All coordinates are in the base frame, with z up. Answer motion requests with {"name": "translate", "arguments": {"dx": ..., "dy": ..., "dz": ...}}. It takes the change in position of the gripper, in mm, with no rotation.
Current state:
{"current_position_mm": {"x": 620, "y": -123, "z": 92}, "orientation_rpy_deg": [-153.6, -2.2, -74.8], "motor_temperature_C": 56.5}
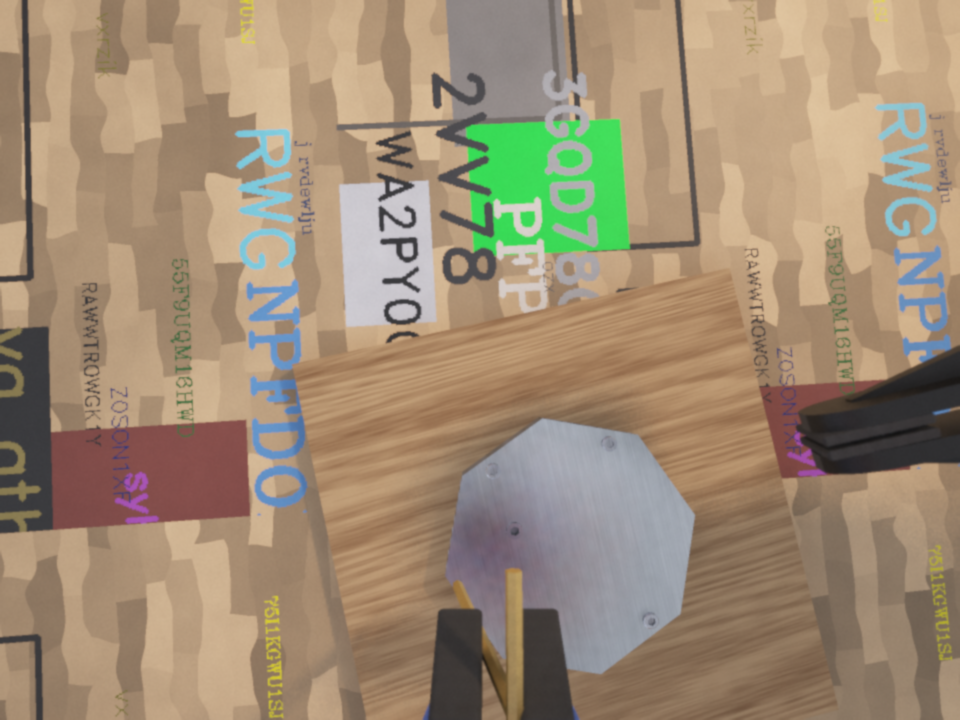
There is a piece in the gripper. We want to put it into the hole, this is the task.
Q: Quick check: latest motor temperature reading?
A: 56.5 C
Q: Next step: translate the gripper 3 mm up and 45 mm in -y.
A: {"name": "translate", "arguments": {"dx": 0, "dy": -45, "dz": 3}}
